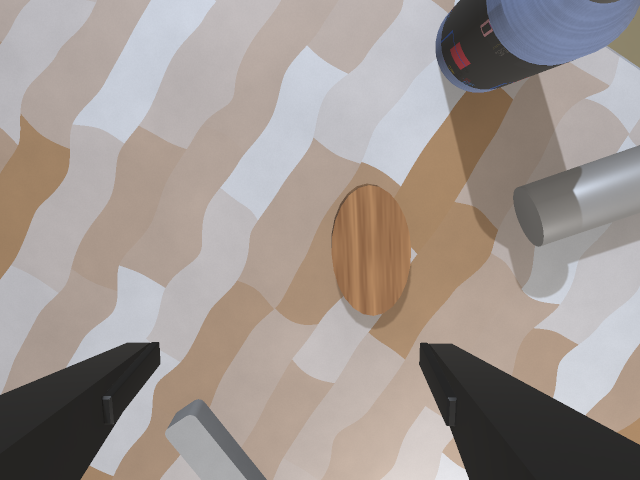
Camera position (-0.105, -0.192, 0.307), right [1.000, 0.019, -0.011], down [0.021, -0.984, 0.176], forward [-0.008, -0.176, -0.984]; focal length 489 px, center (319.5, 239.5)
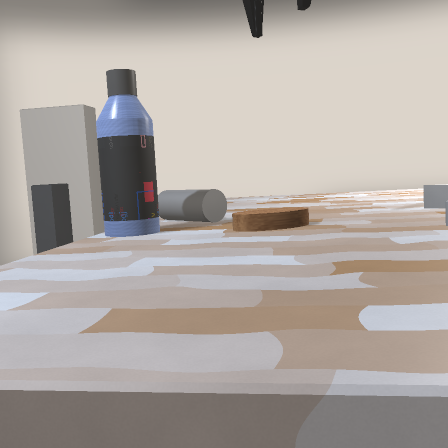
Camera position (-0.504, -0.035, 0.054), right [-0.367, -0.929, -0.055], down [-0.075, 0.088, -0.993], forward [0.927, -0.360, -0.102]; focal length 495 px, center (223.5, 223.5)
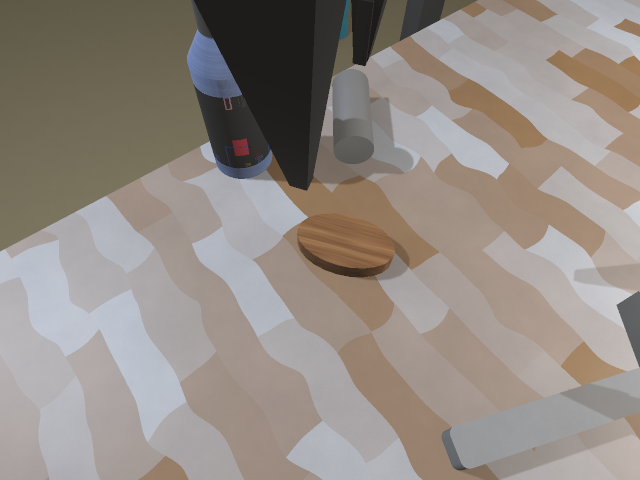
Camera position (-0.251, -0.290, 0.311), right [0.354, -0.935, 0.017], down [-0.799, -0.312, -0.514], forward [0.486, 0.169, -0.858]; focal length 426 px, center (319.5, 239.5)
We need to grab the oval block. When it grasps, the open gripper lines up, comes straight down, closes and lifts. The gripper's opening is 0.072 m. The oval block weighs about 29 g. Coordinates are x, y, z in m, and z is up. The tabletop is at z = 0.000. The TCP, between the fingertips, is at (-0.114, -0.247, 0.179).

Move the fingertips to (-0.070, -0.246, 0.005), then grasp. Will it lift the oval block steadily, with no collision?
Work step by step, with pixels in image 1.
Open fingertips: (323, 240) and (438, 240)
Their height above the table: 0.005 m
Way in: clear.
The fingers overlap it by 0.011 m from their tips.
Width at the pads: 0.047 m
Once gripped, the pads press on it about 5° from head-on.
Weight: about 29 g
Center of mass: (370, 249), 0.005 m horizontally from the middle of where it's gripped
The pads can hold that.
Answer: Yes.
